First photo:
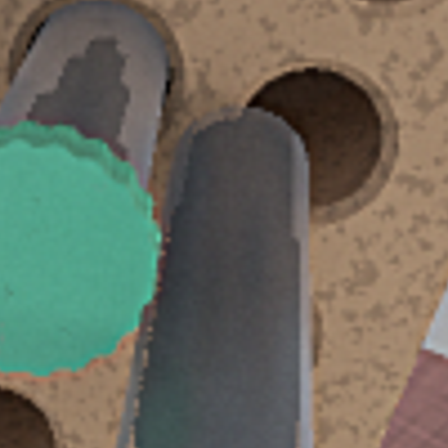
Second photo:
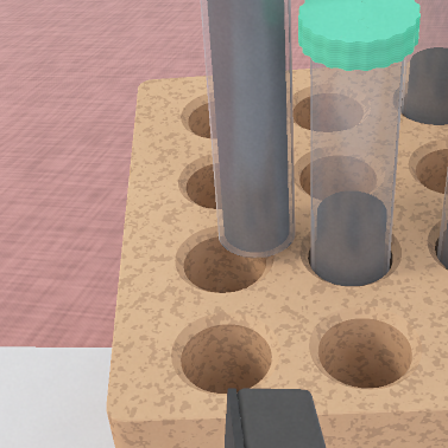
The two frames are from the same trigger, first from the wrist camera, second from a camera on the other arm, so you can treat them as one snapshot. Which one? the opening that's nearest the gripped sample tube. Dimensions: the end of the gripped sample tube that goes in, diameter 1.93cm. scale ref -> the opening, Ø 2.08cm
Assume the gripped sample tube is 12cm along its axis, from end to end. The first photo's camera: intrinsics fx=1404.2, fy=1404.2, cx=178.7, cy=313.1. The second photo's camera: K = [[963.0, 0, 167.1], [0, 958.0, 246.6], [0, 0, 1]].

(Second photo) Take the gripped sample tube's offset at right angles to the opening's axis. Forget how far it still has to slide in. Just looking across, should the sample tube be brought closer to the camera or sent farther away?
closer

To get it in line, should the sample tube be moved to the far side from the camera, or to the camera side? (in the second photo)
To the camera side, 5.7 mm.

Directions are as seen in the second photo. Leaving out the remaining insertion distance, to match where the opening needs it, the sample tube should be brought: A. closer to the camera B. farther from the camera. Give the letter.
A

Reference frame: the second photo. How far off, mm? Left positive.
-8.5 mm

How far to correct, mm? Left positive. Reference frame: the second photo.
8.5 mm

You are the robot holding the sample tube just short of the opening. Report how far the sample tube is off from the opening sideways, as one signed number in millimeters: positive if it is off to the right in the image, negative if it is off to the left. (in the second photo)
+8.5 mm

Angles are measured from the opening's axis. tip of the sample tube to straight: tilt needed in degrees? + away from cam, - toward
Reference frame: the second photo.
+6°

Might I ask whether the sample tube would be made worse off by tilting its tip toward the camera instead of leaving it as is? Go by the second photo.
Yes

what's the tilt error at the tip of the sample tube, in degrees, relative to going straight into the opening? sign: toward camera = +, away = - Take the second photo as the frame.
+6°
